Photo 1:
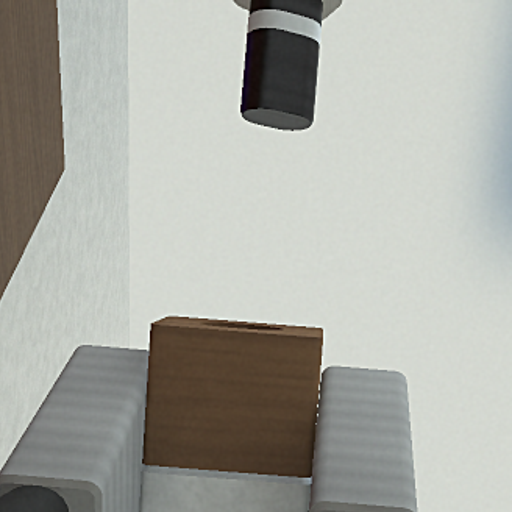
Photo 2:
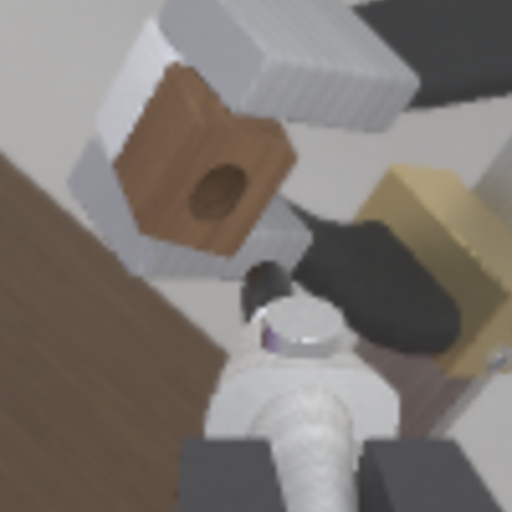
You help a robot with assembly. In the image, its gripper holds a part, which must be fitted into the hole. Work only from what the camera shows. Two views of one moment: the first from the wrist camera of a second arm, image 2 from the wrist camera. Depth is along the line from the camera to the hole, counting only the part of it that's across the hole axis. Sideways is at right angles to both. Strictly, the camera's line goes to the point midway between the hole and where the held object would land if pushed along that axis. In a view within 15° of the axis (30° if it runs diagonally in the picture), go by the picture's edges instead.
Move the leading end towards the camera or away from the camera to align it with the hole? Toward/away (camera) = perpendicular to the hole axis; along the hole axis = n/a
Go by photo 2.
Away
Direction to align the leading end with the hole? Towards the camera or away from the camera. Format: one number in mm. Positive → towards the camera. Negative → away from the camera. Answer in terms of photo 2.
-2.5
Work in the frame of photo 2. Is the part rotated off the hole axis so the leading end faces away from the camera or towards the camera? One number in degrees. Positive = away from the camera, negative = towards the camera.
9.7
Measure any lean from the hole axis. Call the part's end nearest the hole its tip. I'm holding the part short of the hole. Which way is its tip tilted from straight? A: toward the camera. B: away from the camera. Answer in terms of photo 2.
B
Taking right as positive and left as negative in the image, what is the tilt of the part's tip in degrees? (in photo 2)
8.0°
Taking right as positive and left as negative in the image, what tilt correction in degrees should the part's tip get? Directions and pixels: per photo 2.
-8.0°
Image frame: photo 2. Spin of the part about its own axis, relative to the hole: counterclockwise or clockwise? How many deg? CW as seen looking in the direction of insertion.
23.4 degrees counterclockwise
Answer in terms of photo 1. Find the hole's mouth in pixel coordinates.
(241, 326)
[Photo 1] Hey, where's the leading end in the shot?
(276, 120)
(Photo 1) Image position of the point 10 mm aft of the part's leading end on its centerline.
(285, 21)
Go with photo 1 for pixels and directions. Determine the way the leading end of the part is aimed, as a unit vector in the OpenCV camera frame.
[-0.08, 0.99, -0.09]
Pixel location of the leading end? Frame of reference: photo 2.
(265, 288)
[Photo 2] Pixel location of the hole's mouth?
(217, 194)
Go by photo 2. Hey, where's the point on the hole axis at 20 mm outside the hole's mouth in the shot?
(269, 304)
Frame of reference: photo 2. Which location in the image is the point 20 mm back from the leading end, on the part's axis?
(288, 408)
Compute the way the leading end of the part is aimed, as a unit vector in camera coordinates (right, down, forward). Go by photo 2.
[0.00, -0.63, 0.77]
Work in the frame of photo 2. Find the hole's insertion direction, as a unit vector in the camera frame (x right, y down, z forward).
[-0.20, -0.69, 0.70]
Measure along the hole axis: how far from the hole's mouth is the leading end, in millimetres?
20.1 mm
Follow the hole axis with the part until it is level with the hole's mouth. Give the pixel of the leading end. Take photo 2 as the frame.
(213, 177)
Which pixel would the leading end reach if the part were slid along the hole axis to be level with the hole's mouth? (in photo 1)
(261, 326)
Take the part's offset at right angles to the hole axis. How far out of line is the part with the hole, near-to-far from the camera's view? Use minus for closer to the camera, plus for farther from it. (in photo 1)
+1.6 mm
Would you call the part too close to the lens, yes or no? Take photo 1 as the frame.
No
